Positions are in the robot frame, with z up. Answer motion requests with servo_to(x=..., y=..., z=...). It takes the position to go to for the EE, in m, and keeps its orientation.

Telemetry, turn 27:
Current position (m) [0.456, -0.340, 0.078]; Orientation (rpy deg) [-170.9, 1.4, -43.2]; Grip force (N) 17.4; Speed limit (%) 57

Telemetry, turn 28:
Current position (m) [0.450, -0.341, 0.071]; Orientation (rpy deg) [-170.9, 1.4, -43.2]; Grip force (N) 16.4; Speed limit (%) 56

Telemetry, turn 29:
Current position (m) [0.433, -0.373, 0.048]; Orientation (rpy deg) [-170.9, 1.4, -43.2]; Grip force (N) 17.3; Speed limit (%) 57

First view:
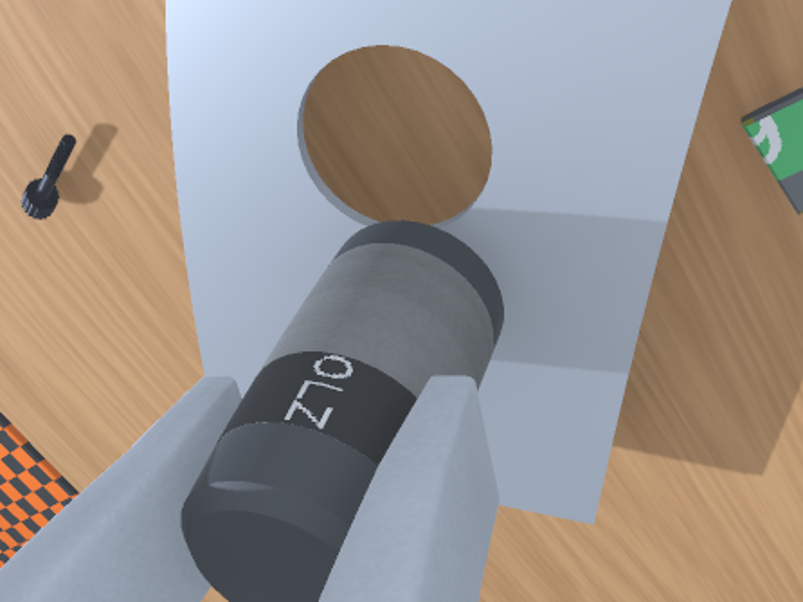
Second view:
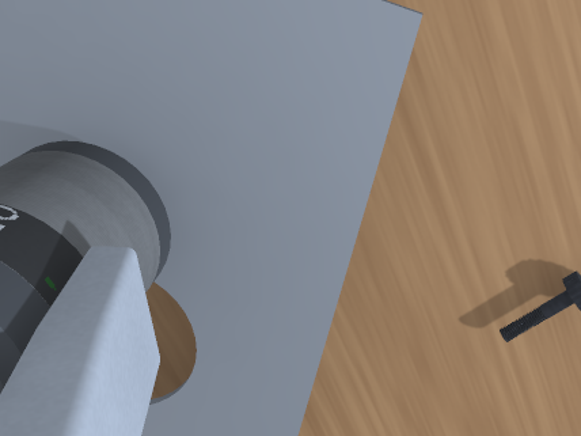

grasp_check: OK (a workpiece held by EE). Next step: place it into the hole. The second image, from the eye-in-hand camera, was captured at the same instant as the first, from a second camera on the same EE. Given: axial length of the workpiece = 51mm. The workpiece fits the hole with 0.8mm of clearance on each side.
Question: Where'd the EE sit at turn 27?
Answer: [0.456, -0.340, 0.078]
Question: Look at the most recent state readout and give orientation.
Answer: [-170.9, 1.4, -43.2]
